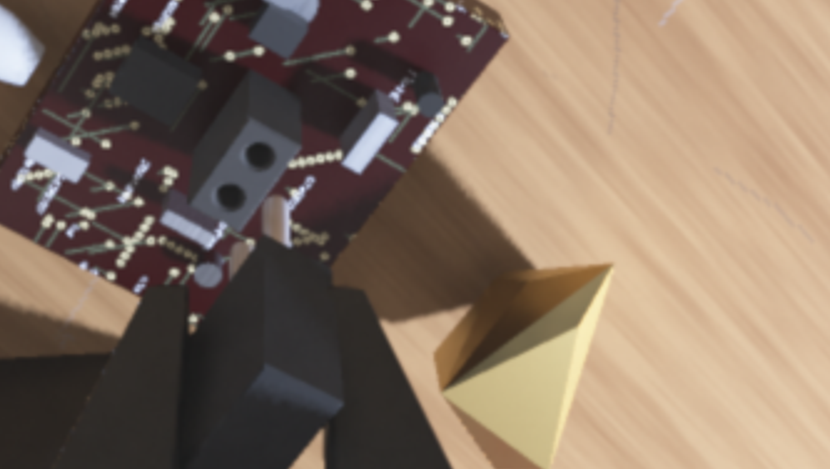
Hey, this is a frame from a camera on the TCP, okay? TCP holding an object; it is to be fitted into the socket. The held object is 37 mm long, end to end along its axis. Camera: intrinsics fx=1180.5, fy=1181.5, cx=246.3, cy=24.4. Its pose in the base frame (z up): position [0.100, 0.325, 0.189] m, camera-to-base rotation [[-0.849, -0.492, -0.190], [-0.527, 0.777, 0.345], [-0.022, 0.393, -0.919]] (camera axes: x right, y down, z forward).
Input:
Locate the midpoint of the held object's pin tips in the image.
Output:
(259, 229)
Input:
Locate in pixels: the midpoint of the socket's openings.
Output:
(243, 177)
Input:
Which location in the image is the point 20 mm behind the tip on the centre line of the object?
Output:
(258, 330)
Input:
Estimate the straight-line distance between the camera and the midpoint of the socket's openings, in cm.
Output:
17.1 cm
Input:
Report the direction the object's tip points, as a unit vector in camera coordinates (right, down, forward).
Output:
[0.01, -0.40, 0.92]
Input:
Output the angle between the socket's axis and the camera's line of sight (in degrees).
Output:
31
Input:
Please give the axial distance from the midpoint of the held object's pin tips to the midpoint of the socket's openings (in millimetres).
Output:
19.9
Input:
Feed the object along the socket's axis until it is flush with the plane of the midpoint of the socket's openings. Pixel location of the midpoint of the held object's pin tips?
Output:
(260, 152)
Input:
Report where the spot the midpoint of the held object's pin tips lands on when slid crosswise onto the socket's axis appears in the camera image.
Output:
(239, 256)
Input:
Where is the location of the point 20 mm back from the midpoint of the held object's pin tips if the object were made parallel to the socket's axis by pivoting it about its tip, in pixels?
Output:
(256, 329)
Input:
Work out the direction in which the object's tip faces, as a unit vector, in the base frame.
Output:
[0.01, 0.00, -1.00]
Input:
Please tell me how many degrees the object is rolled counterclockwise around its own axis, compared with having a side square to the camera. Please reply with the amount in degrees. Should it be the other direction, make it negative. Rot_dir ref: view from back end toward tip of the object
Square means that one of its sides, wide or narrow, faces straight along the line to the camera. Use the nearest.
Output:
-31
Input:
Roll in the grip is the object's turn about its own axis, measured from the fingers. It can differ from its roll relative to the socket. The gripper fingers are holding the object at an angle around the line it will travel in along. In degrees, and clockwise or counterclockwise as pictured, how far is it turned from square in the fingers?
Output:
31 degrees, clockwise
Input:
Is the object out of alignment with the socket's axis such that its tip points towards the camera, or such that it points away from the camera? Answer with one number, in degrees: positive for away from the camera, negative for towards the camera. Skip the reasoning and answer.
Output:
0
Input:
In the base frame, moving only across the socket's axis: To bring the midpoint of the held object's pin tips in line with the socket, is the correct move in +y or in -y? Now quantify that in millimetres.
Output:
4.8 mm +y
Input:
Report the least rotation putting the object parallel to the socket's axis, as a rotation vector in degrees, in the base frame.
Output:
[0, 1, 0]
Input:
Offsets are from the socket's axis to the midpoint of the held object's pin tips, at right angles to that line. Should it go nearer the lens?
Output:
No
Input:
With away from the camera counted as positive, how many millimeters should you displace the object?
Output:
4.2 mm
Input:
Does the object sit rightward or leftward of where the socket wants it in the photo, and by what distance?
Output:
Rightward, 2.3 mm
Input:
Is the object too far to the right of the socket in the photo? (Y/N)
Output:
Y
